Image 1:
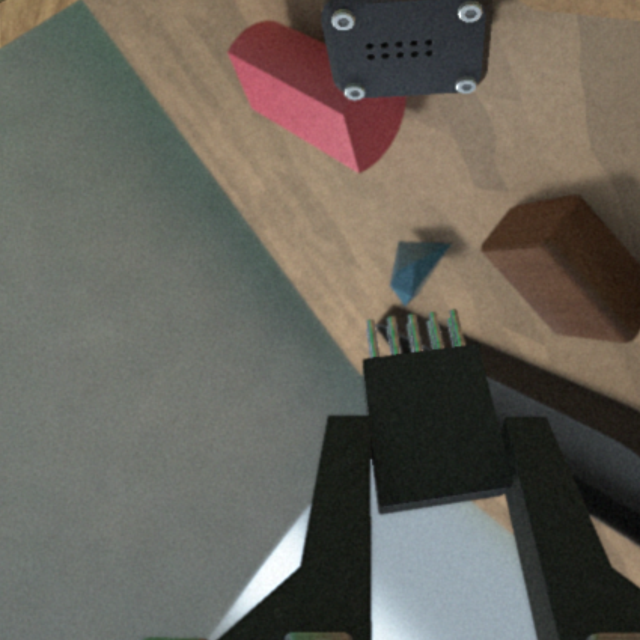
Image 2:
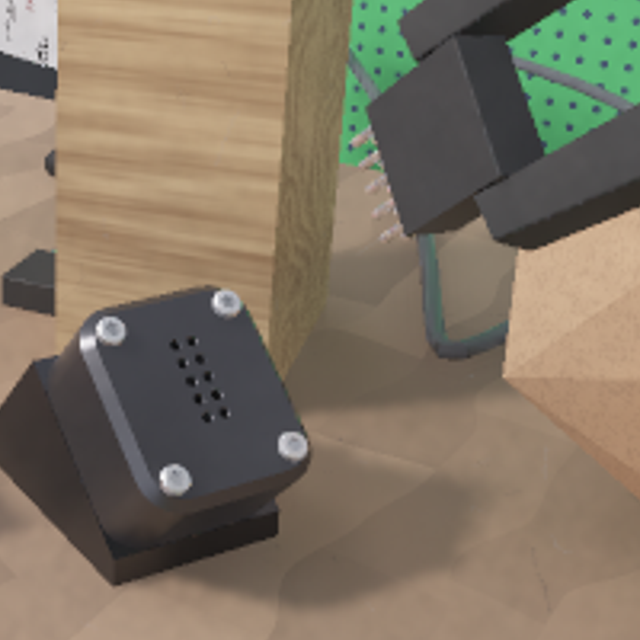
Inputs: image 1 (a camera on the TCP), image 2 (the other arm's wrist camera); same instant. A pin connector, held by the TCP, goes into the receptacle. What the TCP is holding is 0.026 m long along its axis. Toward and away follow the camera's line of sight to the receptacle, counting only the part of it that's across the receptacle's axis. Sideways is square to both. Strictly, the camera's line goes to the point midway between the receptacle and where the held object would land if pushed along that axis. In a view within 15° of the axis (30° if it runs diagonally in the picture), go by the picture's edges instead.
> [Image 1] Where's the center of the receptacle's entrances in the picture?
[399, 50]

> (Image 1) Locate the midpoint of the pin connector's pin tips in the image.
[411, 319]

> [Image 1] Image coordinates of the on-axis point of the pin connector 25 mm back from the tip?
[442, 491]

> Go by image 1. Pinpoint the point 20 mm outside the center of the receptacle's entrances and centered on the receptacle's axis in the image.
[402, 114]

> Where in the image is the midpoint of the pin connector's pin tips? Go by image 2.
[380, 189]

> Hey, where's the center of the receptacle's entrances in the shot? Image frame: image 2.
[200, 378]

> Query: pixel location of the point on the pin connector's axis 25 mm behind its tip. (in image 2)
[496, 108]

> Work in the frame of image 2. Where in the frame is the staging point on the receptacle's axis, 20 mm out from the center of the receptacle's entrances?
[248, 329]

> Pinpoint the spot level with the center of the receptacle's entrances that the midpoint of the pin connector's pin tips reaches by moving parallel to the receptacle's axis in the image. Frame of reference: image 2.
[195, 380]

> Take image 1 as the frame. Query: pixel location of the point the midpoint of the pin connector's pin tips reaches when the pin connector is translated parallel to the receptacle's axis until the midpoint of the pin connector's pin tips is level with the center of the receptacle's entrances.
[400, 53]

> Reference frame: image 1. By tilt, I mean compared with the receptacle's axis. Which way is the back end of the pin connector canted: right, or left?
It's canted right.

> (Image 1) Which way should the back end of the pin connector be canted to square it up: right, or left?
It should be canted left.

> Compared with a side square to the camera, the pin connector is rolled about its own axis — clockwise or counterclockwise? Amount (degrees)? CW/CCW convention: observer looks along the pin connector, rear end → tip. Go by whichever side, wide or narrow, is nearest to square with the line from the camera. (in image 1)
Clockwise, 8 degrees

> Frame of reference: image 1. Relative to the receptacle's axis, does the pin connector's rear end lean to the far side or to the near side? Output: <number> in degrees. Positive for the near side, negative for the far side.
1

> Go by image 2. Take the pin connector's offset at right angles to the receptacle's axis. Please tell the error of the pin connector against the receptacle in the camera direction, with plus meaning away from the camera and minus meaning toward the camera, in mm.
-1.0 mm

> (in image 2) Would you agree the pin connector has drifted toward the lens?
Yes
